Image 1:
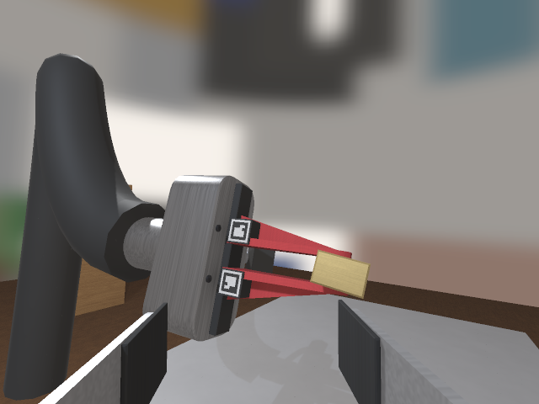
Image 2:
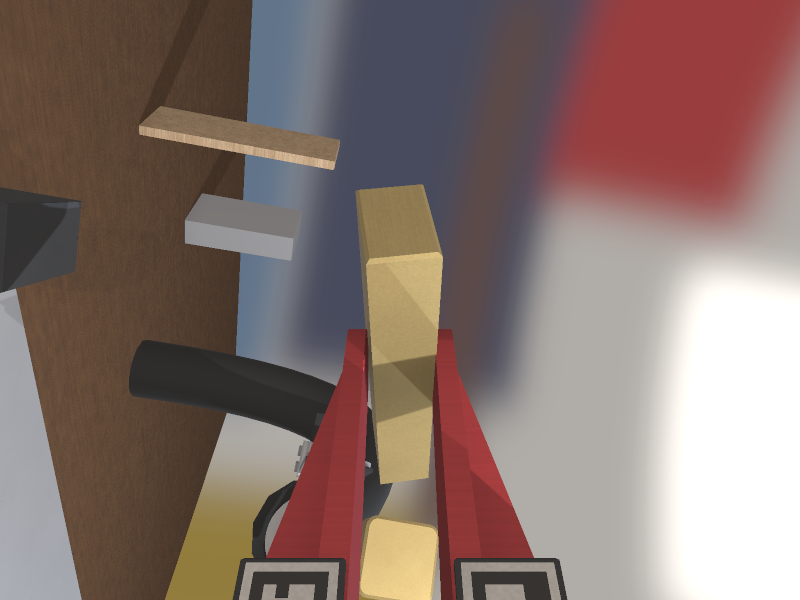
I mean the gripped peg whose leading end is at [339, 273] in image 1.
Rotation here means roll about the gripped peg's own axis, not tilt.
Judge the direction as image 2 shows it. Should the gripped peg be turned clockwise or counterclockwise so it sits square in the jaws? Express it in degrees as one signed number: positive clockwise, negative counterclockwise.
8
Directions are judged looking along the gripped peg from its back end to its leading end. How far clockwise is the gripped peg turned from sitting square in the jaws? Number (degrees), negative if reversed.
-8
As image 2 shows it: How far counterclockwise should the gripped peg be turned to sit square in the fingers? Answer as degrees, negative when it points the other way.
-8
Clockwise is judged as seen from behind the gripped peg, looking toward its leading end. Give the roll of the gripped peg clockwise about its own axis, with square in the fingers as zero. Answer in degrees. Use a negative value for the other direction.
-8
